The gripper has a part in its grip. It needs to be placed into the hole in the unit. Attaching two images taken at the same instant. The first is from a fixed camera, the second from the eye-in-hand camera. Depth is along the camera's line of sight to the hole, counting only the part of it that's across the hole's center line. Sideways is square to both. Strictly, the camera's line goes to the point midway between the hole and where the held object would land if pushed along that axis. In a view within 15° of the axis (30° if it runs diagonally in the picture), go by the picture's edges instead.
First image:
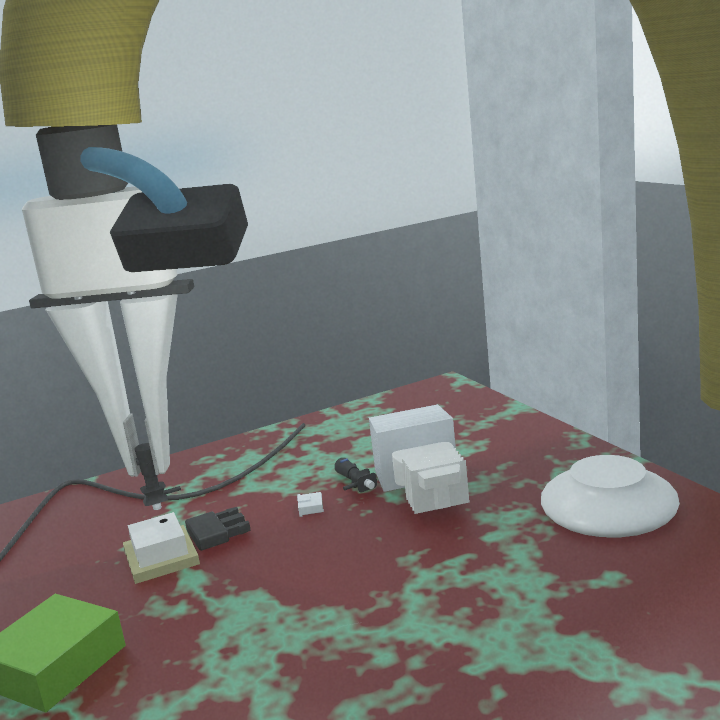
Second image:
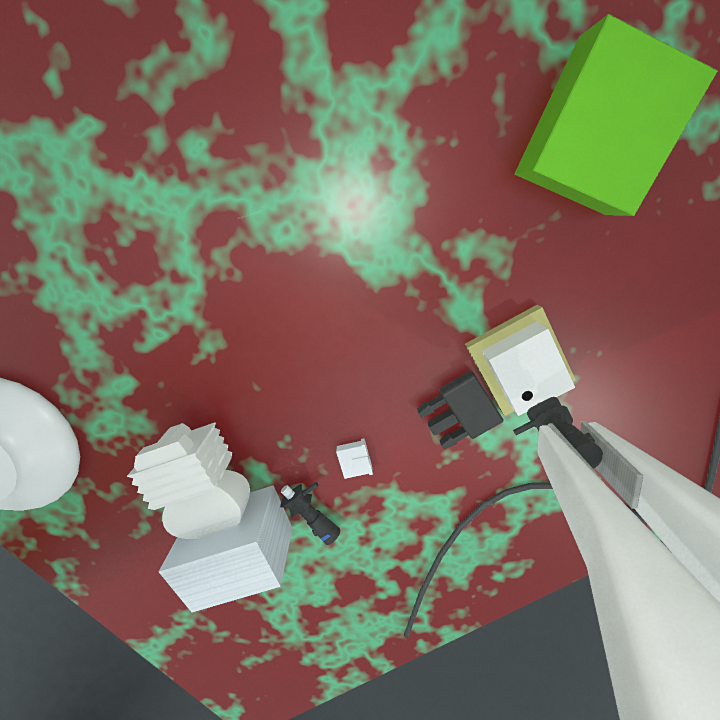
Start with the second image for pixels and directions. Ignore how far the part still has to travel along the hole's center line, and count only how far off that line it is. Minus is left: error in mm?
1 mm
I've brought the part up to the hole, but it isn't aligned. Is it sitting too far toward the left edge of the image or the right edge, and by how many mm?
The right edge, 1 mm
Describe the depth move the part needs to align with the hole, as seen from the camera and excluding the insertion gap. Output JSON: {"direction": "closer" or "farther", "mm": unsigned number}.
{"direction": "closer", "mm": 4}
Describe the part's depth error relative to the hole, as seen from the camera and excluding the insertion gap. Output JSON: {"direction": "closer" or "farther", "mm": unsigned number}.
{"direction": "farther", "mm": 4}
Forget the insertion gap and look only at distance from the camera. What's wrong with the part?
Too far from the camera.
